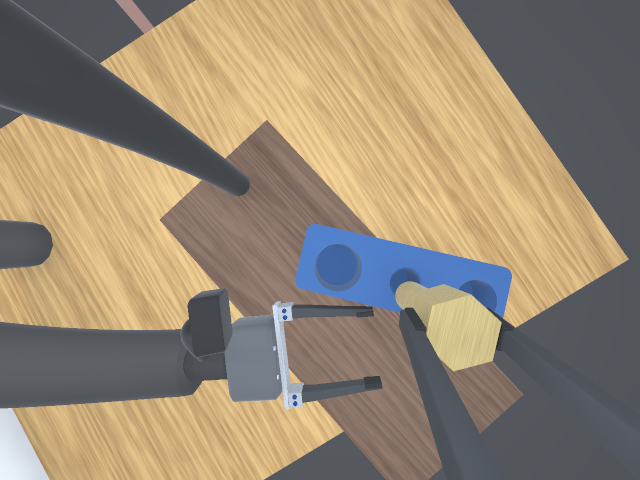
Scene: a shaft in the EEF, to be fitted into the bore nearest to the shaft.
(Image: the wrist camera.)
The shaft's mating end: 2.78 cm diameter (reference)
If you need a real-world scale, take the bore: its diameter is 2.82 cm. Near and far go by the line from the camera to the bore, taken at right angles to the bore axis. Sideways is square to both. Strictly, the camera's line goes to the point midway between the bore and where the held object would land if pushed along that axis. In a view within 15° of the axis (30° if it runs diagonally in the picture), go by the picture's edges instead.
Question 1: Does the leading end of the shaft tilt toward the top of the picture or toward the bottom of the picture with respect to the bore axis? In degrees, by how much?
1 degree up

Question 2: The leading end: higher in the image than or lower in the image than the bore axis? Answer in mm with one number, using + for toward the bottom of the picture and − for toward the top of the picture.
9

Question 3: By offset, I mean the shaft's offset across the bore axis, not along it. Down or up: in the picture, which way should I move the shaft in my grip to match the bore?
up

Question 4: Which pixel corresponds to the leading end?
(410, 296)

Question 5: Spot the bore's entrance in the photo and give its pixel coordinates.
(406, 283)

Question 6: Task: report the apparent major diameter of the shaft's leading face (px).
30

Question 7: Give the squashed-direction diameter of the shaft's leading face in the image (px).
29

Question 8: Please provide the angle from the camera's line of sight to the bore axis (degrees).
19

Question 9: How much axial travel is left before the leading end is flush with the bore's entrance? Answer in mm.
Unclear from this far: probably 2 to 28 mm. A closer look would help.

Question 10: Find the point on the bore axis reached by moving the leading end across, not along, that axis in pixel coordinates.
(410, 285)

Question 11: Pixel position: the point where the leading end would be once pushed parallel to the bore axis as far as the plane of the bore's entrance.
(406, 293)
